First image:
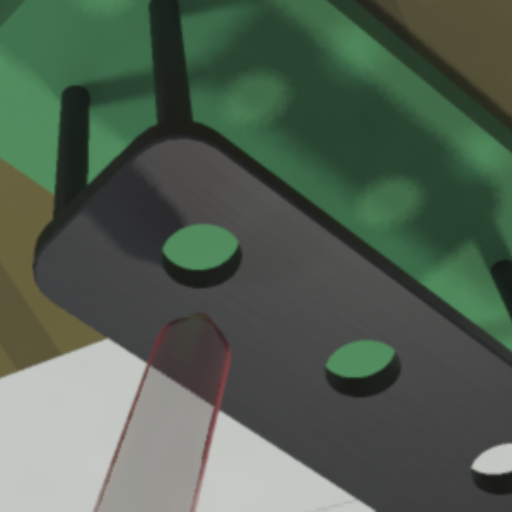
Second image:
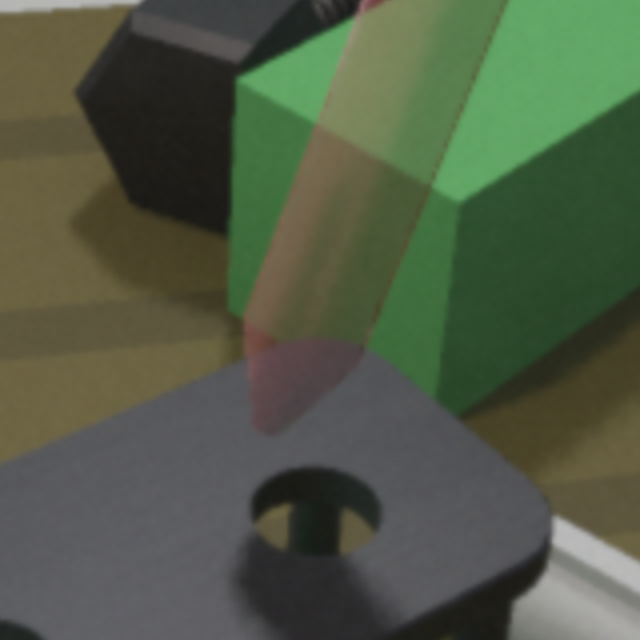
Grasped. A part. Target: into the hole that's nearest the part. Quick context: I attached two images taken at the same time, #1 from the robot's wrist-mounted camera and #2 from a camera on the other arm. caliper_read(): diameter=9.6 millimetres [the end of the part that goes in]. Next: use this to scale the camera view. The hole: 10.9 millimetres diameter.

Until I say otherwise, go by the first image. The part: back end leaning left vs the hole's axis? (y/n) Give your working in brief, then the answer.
Tip at [201, 320]
30 mm back along its center line: [162, 451]
If it were straight, that would be at [222, 510]
The difference has a component of 52.0 px left
At about 9.37 px/mm, that's 52.0 / 9.37 = 5.5 mm
Its back end leans asin(5.5 / 30) = 11° that way, so its tip points right
So: Yes
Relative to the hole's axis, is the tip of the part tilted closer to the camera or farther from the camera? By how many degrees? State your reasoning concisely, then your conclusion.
Tip at [201, 320]
30 mm back along its center line: [162, 451]
If it were straight, that would be at [222, 510]
The difference has a component of 51.7 px closer to the camera
At about 6.6 px/mm, that's 51.7 / 6.6 = 7.8 mm
Its back end leans asin(7.8 / 30) = 15° that way, so its tip points farther from the camera
So: 15° farther
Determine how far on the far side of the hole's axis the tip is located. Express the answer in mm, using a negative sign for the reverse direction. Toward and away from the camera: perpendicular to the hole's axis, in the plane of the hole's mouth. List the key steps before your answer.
The first image: tip at [201, 320], hole at [201, 256]
The second image: tip at [267, 428], hole at [316, 510]
Let g be the gap along the axis, d the offset away from the first image's camera, and s the offset to the right in the first image
s ≈ -0.9 mm
In the first image it looks 8.1 mm out along the axis: 0.63 g + 0.78 d = 8.1
In the second image it looks -4.4 mm across the axis (right is positive): -1.0 d - 0.03 s = -4.4
Solving: g = 7.4 mm, d = 4.4 mm
So: +4.4
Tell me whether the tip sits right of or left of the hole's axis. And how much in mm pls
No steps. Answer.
0.9 mm left
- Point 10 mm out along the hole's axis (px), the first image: [207, 306]
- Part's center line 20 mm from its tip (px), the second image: [352, 210]
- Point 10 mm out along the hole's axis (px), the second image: [323, 416]
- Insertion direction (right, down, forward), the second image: [-0.07, 0.74, 0.67]
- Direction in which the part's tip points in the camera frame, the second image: [-0.34, 0.80, 0.50]
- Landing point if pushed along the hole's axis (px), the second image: [263, 497]
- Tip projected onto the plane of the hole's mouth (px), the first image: [197, 283]
